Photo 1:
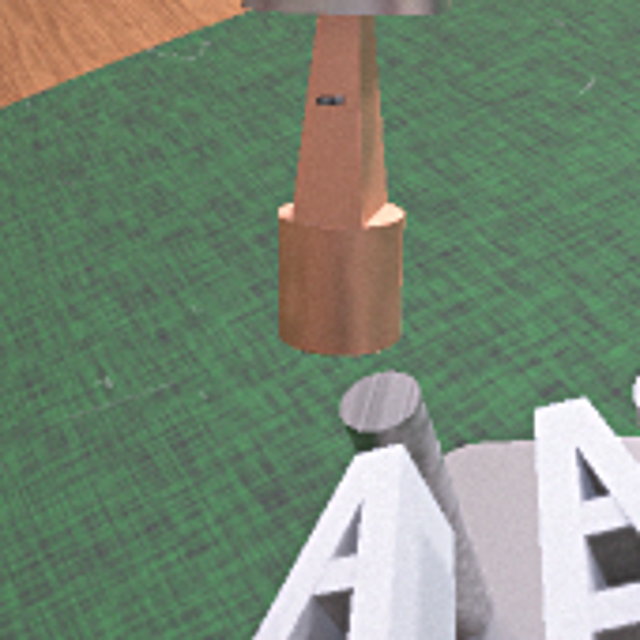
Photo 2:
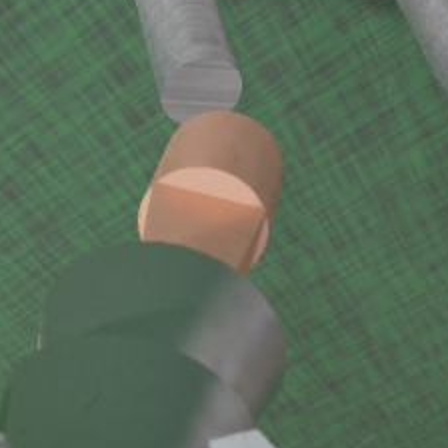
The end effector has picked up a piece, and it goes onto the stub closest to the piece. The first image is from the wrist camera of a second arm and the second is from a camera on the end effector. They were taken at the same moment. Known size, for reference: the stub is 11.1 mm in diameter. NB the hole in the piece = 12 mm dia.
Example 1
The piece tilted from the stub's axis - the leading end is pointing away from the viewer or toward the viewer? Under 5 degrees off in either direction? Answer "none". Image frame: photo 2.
away
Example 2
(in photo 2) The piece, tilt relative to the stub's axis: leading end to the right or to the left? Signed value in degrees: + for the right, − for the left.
+16
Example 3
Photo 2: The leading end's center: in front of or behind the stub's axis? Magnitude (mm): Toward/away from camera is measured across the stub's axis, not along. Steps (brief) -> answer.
Photo 2: leading end at (223, 166), stub at (201, 92)
Photo 1: leading end at (339, 335), stub at (379, 400)
Let g be the gap along the axis, d the offset away from photo 2's camera, and s the offset to the right in photo 2
s ≈ 0.0 mm
In photo 2 it looks 9.6 mm out along the axis: 0.64 g + 0.77 d = 9.6
In photo 1 it looks -1.8 mm across the axis (right is positive): -1.0 d + 0.02 s = -1.8
Solving: g = 12.8 mm, d = 1.8 mm
Answer: behind, 1.8 mm
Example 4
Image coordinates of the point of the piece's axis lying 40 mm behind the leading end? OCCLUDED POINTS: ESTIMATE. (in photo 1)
(346, 12)
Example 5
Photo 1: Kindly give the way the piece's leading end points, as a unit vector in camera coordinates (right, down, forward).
[-0.06, 0.94, 0.33]
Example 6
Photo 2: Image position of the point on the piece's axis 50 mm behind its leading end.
(138, 411)
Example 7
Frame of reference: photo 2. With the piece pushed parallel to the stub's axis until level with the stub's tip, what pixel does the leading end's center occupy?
(204, 103)
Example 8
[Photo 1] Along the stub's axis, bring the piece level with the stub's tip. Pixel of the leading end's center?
(366, 405)
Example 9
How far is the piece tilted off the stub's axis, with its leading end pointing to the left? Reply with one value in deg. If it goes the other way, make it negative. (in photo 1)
+20
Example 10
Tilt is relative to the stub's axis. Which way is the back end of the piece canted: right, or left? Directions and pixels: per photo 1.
It's canted right.
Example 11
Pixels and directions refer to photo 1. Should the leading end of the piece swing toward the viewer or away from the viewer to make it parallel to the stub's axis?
away
